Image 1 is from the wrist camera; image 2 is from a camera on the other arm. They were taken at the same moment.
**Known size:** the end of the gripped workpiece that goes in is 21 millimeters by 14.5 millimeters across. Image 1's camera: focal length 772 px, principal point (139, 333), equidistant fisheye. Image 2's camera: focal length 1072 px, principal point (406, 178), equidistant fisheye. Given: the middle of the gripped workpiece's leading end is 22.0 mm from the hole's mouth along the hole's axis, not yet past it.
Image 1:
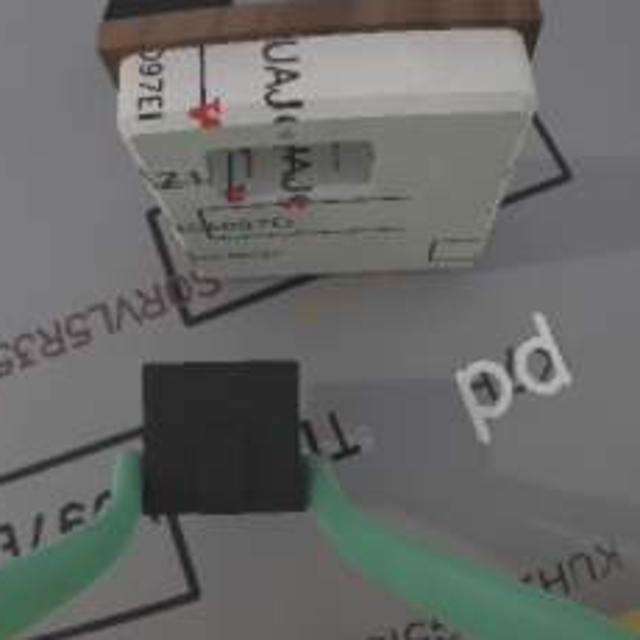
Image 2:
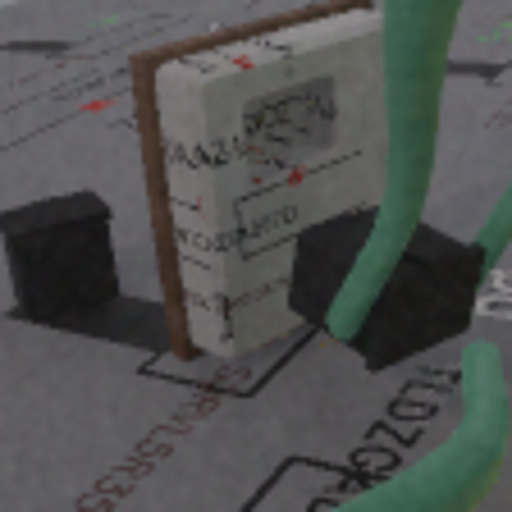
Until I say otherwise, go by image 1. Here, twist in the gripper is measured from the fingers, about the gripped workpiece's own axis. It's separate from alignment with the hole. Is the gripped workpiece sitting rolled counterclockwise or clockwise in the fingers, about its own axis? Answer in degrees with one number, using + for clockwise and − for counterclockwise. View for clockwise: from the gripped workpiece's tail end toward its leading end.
-7
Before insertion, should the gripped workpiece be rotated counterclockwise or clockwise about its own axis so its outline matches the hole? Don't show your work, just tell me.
Counterclockwise
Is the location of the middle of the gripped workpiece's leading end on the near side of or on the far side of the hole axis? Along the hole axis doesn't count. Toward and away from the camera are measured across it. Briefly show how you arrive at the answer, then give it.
Image 1: leading end at (221, 364), hole at (292, 173)
Image 2: leading end at (338, 254), hole at (293, 128)
Let g be the gap along the axis, d the offset away from image 1's camera, and s the offset to the right in image 1
s ≈ -10.1 mm
In image 1 it looks 26.3 mm out along the axis: 0.88 g + 0.47 d + 0.03 s = 26.3
In image 2 it looks 17.7 mm across the axis (down is positive): 0.94 d - 0.35 s = 17.7
Solving: g = 22.2 mm, d = 15.1 mm
Answer: Far side
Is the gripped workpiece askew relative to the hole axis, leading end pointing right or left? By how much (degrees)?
Left, 1°
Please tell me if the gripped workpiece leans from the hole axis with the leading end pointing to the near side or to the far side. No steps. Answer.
Near side
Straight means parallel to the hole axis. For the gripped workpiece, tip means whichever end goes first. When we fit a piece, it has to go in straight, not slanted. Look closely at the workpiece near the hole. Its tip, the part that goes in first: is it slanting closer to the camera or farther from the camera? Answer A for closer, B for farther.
A
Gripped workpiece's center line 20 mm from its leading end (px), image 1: (223, 506)
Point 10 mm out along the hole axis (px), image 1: (295, 243)
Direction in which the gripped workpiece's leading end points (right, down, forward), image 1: [-0.01, -0.99, 0.11]
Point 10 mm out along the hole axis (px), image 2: (332, 138)
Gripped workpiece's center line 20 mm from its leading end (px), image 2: (431, 309)
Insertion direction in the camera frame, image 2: [-0.74, -0.21, 0.64]
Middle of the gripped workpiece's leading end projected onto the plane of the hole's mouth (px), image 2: (250, 222)
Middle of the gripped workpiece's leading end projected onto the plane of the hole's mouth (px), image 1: (221, 221)
